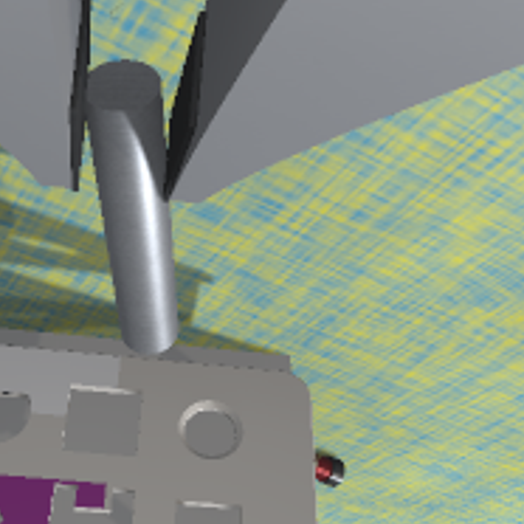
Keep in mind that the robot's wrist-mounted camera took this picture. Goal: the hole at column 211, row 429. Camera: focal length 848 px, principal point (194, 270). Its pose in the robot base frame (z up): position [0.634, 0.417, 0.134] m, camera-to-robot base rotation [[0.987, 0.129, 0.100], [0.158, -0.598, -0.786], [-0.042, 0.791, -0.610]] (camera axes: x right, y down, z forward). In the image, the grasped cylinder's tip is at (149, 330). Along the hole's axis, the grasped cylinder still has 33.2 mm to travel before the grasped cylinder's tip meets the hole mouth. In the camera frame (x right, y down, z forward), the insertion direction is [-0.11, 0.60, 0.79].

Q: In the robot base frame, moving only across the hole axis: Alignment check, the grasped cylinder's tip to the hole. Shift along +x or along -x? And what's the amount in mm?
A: +x, 17.5 mm
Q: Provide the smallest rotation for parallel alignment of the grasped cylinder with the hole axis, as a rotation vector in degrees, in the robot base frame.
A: [1, 0, -8]
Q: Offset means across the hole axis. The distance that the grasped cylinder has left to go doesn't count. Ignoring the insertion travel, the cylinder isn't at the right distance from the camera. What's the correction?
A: Bring it closer to the camera.
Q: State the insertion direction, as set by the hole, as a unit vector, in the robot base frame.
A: [0.05, -1.00, 0.00]
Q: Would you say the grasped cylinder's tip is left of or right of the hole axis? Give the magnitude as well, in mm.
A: left, 18.0 mm
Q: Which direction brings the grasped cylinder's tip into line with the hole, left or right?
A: right
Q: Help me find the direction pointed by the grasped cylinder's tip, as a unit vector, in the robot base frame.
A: [0.18, -0.98, 0.02]
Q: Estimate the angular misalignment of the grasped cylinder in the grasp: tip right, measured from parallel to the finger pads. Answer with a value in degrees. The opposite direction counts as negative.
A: 10
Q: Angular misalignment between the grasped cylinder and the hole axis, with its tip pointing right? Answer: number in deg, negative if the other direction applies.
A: 8
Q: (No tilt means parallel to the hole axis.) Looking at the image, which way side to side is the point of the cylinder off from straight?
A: Right
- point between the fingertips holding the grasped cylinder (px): (124, 151)
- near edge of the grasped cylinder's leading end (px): (144, 354)
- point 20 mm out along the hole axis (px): (222, 388)
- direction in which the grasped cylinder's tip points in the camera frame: [0.03, 0.63, 0.78]
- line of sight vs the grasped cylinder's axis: 35°
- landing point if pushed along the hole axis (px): (140, 404)
